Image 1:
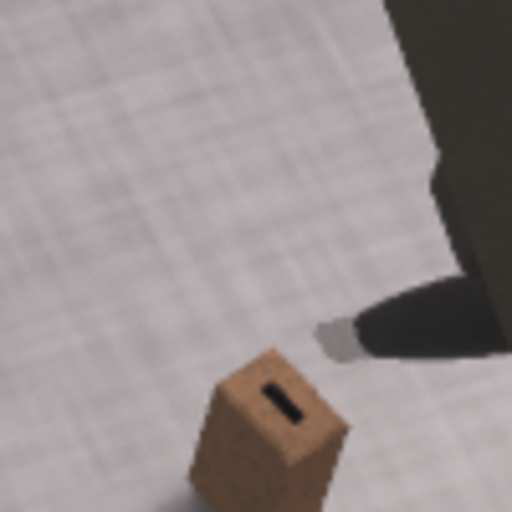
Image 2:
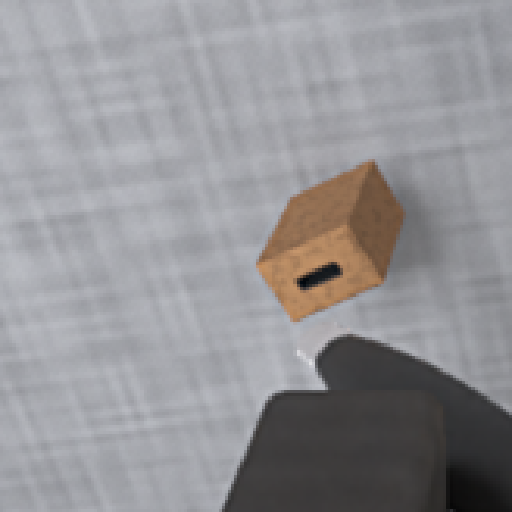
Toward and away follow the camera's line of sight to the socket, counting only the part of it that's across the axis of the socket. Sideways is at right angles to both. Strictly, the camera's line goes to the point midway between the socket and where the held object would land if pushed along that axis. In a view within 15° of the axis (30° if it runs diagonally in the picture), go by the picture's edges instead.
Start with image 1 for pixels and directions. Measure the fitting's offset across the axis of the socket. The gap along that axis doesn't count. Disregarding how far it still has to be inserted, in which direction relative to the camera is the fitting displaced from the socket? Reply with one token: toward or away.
toward

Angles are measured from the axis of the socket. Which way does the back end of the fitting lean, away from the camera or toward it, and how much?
Toward the camera, 19 degrees.

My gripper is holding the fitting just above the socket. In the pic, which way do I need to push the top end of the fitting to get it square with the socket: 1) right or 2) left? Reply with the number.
2

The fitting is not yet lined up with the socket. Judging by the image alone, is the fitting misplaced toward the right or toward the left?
Toward the right

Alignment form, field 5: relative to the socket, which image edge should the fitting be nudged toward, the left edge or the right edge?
Left edge
